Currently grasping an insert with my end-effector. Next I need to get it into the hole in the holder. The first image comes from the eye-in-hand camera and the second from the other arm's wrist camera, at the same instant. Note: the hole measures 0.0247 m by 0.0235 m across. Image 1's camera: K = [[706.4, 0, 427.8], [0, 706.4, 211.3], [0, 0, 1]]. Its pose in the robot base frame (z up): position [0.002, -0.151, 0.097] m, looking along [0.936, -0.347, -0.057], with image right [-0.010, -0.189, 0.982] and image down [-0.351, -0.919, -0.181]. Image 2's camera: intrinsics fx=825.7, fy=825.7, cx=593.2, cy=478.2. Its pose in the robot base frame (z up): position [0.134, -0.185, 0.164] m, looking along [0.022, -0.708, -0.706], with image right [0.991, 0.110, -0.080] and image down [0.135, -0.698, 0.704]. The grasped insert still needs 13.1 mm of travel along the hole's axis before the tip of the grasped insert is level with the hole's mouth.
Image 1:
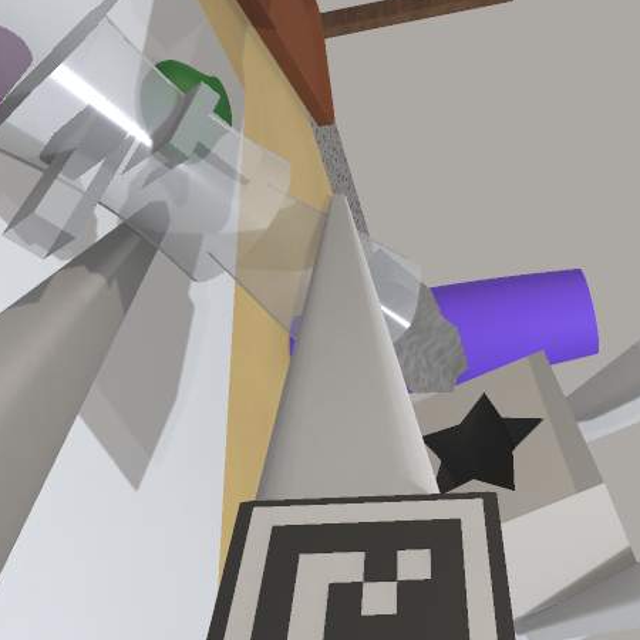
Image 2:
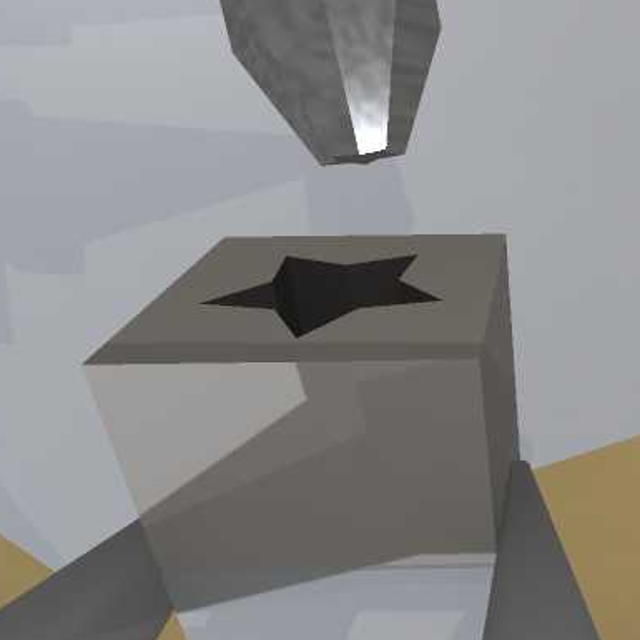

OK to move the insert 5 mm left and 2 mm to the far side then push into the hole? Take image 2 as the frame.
Not yet. Tilt the insert's rear end 3° right and 21° to the near side, pivoting on its leading end. Twist it 26° counterclockwise, as seen from its rear end. Then make that move, and slide it straight in.
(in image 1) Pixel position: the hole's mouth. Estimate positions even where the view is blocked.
(477, 445)
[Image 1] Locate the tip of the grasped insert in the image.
(449, 373)
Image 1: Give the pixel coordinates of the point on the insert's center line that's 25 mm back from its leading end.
(353, 303)
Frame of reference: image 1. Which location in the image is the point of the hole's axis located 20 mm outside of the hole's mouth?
(436, 366)
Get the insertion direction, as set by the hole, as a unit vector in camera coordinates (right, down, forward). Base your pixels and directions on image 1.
[0.37, 0.81, 0.45]
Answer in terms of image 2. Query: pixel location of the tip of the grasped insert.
(362, 158)
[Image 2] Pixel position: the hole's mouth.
(330, 287)
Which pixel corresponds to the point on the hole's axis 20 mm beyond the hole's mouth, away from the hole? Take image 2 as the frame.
(291, 78)
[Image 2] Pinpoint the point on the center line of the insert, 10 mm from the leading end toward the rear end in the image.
(337, 45)
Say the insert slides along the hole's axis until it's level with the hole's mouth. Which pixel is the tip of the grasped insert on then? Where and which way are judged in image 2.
(382, 289)
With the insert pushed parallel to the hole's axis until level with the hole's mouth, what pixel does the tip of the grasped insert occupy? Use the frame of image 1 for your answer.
(474, 422)
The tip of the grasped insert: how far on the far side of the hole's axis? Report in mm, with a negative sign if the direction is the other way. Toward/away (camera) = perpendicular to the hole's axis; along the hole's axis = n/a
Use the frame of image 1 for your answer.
5
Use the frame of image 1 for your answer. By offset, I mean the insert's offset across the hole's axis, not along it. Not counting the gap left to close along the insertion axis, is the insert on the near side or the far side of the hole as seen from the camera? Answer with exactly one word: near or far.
far
